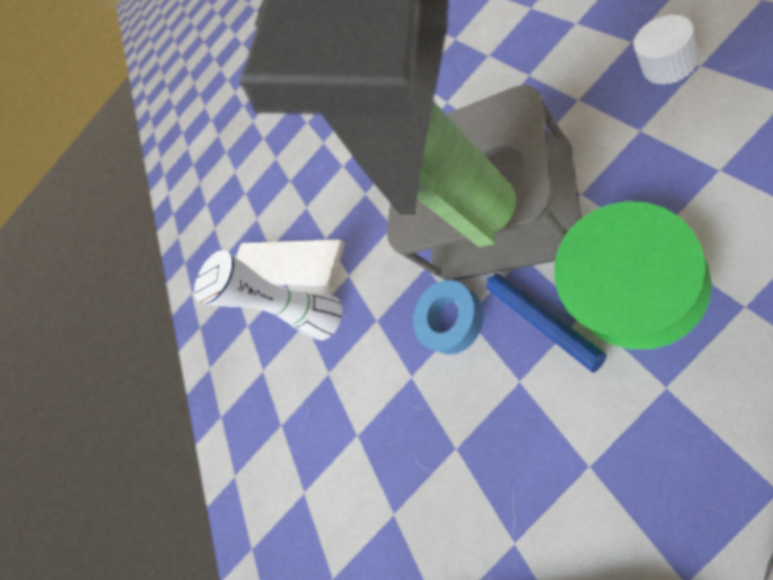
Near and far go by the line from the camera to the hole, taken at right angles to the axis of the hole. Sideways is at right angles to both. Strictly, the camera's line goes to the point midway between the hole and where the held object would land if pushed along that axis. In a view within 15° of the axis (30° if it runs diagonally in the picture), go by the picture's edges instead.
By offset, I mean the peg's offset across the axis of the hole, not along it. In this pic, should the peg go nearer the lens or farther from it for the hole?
Farther
